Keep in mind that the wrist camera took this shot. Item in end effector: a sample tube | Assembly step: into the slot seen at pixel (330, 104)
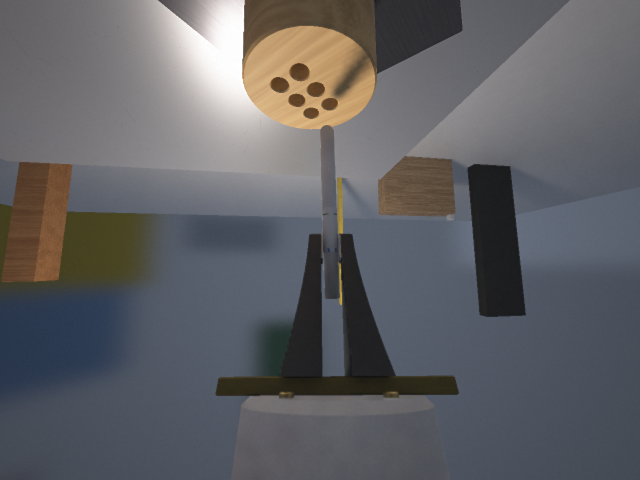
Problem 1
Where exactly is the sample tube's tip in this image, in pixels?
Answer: x=326, y=126

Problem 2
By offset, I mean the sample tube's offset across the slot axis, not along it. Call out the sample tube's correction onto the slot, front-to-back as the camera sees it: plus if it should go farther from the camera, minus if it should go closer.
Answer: -4.8 mm

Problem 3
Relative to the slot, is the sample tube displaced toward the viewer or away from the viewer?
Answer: Away from the viewer

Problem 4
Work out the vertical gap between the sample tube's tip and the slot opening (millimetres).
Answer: 10.4

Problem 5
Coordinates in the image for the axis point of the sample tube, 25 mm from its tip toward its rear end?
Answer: x=328, y=166

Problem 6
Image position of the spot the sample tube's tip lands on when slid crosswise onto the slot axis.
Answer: x=330, y=121

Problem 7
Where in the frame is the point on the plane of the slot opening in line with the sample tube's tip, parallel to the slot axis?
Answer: x=326, y=110

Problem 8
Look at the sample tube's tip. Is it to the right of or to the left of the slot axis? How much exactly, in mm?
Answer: 2.1 mm left

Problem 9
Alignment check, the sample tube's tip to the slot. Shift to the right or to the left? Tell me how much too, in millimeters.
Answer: 2.1 mm right

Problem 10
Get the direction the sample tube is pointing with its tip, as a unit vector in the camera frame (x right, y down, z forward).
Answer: [-0.03, -0.99, 0.10]

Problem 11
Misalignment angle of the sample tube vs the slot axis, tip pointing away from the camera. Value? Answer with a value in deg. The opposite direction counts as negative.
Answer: -1

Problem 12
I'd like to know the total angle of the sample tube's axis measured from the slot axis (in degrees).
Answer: 2
